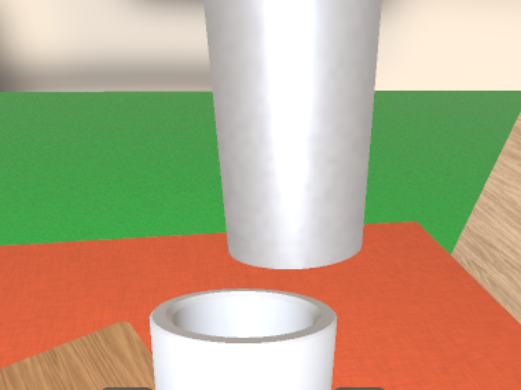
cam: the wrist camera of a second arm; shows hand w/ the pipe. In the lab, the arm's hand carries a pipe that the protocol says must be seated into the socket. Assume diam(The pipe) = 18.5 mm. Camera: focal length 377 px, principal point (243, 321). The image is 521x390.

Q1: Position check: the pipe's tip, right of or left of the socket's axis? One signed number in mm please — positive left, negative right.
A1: -7
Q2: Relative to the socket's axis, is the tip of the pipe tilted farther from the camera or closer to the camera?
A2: Farther
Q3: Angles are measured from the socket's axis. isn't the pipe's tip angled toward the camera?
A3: no
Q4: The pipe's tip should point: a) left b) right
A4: a
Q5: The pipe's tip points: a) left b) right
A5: b
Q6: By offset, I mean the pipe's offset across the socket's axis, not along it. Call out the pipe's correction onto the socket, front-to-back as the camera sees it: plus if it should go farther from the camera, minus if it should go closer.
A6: +4 mm
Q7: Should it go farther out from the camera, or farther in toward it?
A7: Farther out from the camera, 4 mm.
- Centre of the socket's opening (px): (243, 309)
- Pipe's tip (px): (293, 244)
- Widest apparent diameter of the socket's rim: 143 px
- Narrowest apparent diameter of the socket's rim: 43 px
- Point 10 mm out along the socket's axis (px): (243, 247)
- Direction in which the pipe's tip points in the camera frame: [0.08, 0.87, 0.50]
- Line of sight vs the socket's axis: 73 degrees
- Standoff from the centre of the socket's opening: 11 mm
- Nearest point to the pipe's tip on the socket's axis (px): (243, 240)
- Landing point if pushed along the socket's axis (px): (290, 318)
